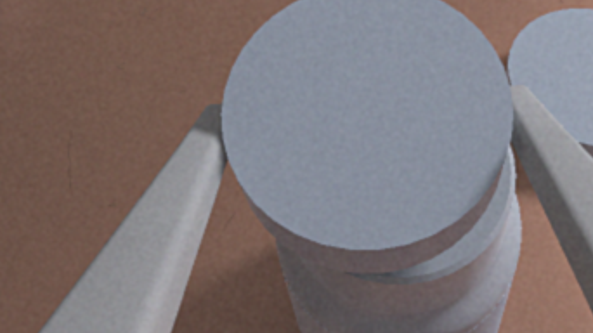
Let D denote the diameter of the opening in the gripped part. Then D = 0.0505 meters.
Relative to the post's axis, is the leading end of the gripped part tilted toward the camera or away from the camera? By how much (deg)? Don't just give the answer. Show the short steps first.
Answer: If it were straight, the gripped part would be seen about 30° from end-on
It's seen about 25° from end-on
Its tail end leans 30 - 25 = 5° toward the camera, so its leading end points away from the camera
Answer: away, 5°

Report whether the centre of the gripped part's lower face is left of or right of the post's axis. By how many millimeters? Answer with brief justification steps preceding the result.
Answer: Leading end at [368, 134], post at [396, 162]
Gap along the axis ≈ 12.8 mm
Pushed straight on, it lands at [370, 165]
Its miss has a component of 25.7 px left
Scale that way ≈ 4.74 px/mm
Offset = 25.7 / 4.74 = 5.4 mm
Answer: left, 5.4 mm
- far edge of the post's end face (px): [391, 69]
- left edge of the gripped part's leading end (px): [235, 138]
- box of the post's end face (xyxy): [283, 70, 510, 276]
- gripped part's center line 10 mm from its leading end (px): [367, 111]
